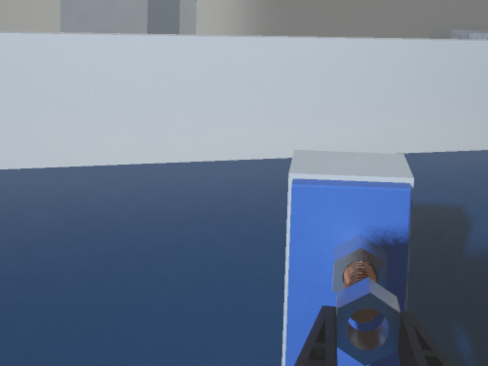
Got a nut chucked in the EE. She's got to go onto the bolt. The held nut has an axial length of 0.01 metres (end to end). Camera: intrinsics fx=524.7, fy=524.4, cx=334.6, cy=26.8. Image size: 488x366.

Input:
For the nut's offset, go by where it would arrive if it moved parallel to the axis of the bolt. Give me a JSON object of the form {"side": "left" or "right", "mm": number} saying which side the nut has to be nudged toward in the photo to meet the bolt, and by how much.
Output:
{"side": "left", "mm": 1}
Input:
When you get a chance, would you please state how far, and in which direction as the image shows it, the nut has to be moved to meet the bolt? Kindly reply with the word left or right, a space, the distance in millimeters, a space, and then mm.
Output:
left 1 mm
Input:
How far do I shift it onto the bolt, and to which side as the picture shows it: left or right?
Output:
1 mm to the left
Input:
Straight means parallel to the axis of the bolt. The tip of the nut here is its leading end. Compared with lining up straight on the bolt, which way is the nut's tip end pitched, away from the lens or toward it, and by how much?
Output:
Away from the lens, 5°
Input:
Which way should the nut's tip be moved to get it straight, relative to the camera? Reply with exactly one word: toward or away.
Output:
toward
